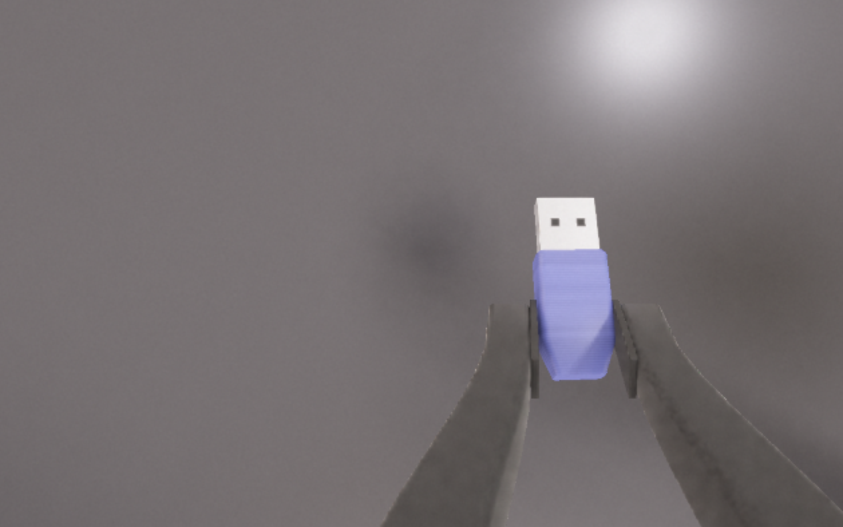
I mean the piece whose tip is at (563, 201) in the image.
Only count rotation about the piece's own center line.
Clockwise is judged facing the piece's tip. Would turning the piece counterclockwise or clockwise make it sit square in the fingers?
clockwise

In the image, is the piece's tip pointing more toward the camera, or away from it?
away
